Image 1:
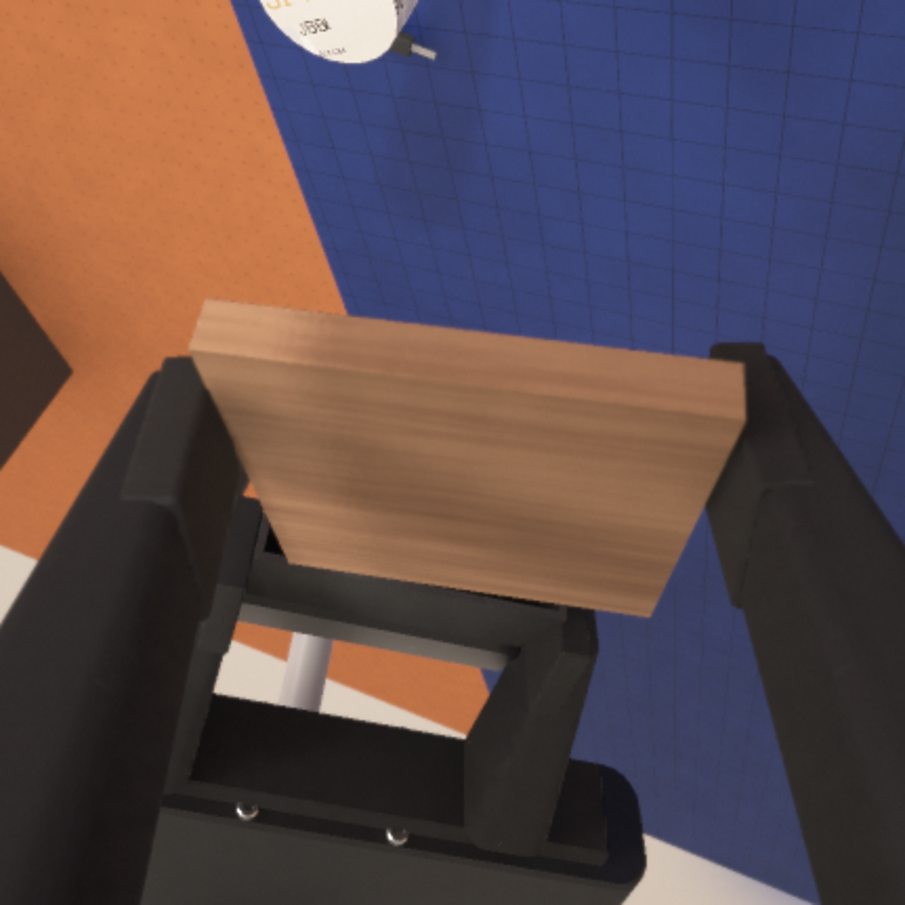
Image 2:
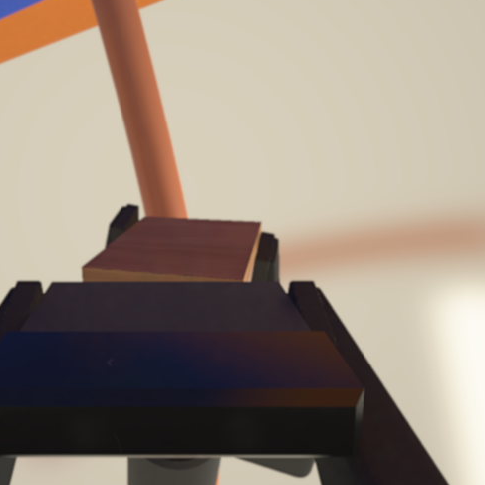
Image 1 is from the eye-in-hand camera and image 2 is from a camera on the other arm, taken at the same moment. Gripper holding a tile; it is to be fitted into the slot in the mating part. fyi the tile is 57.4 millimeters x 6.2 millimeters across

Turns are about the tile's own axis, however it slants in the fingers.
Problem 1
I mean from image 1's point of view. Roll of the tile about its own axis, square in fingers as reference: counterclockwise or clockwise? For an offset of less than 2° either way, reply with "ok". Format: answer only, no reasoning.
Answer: Clockwise
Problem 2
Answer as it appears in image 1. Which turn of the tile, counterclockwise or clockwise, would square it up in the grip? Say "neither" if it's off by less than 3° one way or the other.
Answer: Counterclockwise
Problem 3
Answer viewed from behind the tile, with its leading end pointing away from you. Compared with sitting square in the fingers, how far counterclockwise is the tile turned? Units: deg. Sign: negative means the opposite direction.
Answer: -9
